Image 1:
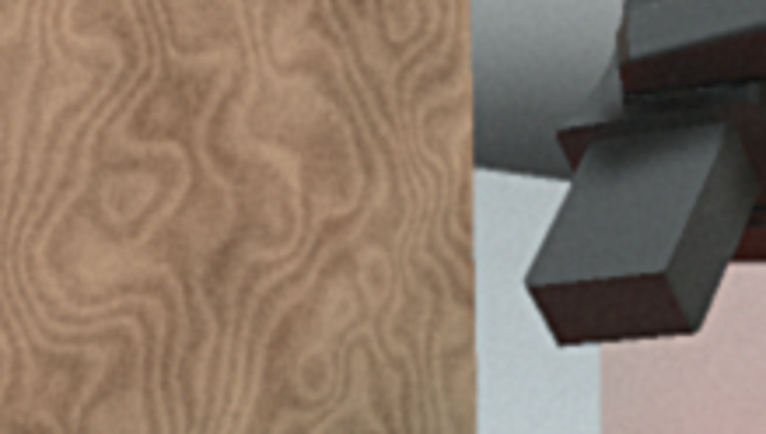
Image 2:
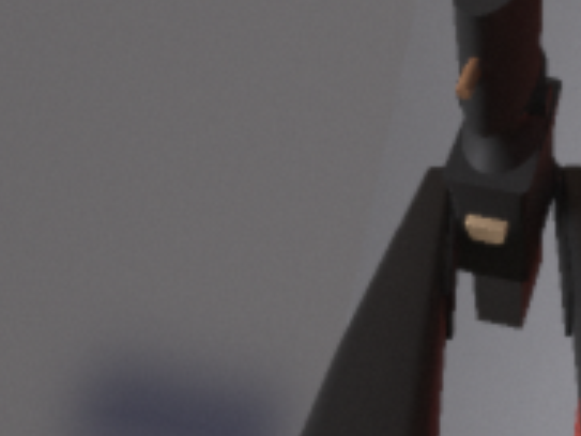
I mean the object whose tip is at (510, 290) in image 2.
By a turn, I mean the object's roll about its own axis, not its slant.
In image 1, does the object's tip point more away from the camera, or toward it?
toward
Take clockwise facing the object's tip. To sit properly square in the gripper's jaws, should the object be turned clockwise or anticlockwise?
clockwise
